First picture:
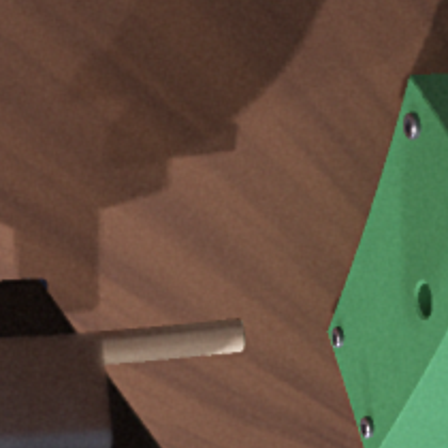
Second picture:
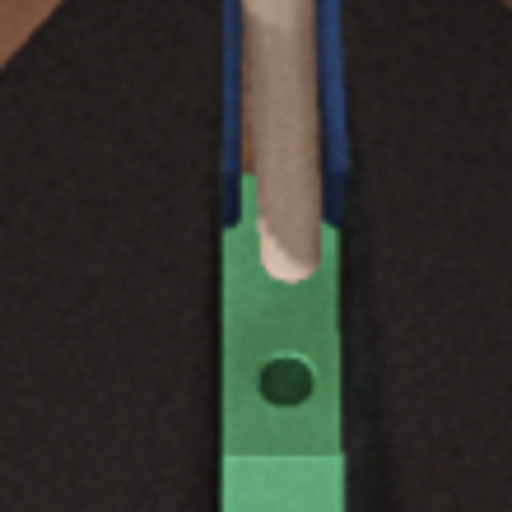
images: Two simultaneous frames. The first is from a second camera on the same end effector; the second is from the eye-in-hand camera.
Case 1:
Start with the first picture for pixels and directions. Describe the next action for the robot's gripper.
Tilt the gripped cylinder's rear end 3 degrees towards the camera, pivoting on its tip. Shift the gripped cylinder 1.7 mm up in the image and 0.7 mm away from the camera. Then guide it straight in.
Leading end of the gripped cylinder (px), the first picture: (242, 334)
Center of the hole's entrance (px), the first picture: (423, 300)
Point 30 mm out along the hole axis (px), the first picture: (239, 322)
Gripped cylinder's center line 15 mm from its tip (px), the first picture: (138, 344)
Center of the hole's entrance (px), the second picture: (287, 379)
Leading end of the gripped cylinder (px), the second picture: (291, 256)
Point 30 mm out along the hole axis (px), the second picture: (296, 237)
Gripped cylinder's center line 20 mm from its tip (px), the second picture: (284, 123)
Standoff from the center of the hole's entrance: 30.0 mm
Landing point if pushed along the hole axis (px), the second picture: (282, 396)
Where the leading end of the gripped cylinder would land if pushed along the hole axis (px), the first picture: (426, 311)
